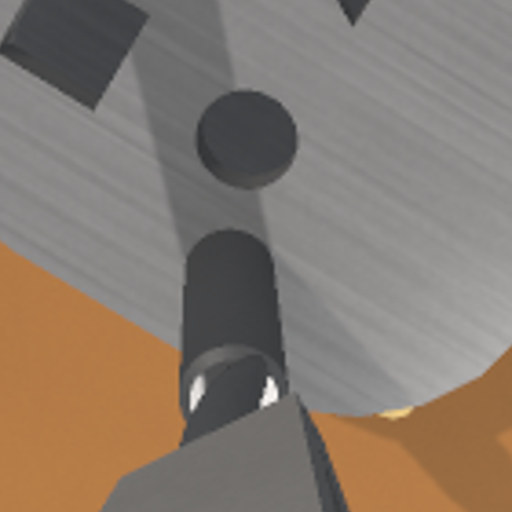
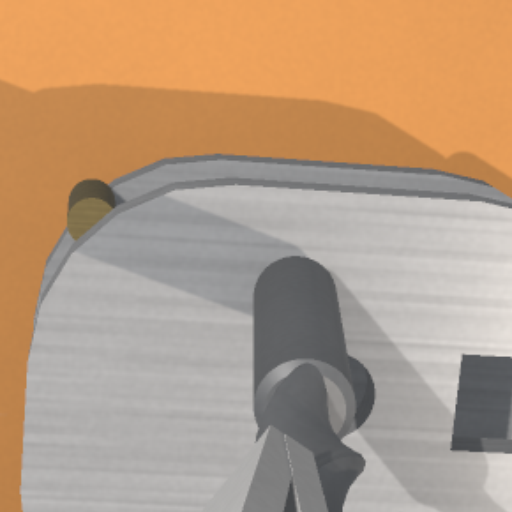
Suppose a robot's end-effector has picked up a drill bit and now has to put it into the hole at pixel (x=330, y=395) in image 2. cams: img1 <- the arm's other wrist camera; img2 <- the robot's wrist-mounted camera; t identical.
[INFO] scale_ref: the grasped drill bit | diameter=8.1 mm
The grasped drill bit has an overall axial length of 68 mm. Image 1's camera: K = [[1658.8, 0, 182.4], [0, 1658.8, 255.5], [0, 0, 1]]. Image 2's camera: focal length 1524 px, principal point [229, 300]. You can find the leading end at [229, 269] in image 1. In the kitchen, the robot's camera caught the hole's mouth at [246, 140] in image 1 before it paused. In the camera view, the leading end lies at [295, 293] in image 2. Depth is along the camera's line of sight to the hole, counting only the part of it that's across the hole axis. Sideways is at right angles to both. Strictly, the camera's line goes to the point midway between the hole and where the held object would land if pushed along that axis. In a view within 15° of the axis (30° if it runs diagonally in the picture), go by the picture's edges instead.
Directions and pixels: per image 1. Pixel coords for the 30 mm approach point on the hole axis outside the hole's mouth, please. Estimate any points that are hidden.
[202, 247]
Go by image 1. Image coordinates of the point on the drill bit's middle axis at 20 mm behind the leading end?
[232, 348]
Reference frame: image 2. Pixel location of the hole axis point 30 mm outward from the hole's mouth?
[386, 503]
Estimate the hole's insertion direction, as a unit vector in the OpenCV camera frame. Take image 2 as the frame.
[-0.09, -0.23, 0.97]
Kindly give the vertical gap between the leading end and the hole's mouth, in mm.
2
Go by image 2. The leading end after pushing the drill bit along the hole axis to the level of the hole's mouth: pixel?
[292, 289]
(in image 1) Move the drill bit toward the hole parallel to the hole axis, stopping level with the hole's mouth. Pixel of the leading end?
[231, 263]
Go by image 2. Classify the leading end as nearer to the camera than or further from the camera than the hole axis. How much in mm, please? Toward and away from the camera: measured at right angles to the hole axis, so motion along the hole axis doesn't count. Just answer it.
12 mm nearer
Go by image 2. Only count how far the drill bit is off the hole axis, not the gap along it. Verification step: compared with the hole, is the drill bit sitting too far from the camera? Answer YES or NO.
NO
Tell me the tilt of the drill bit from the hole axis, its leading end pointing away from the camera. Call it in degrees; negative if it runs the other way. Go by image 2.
-1
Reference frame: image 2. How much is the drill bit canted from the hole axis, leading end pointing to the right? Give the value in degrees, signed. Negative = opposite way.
7
